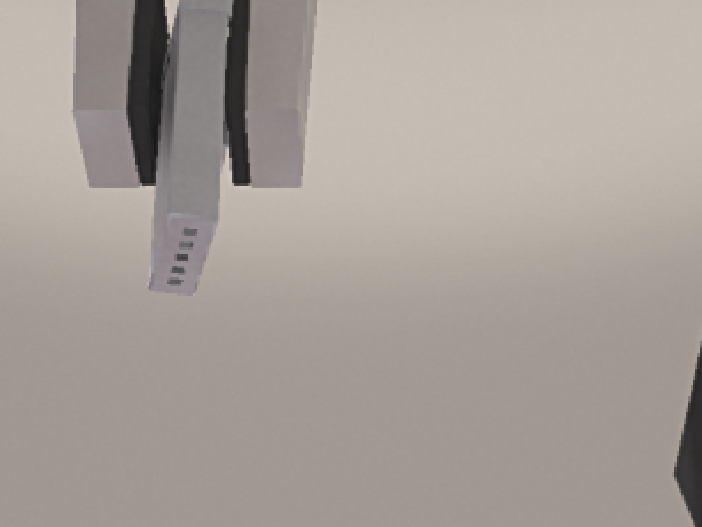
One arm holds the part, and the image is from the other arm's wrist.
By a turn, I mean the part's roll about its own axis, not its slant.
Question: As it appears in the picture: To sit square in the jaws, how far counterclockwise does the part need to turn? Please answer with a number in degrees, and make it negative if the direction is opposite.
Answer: 13
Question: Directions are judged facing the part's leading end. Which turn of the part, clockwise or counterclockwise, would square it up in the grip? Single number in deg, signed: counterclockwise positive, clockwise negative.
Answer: 13
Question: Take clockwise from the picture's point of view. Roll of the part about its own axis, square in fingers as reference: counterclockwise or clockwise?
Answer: clockwise
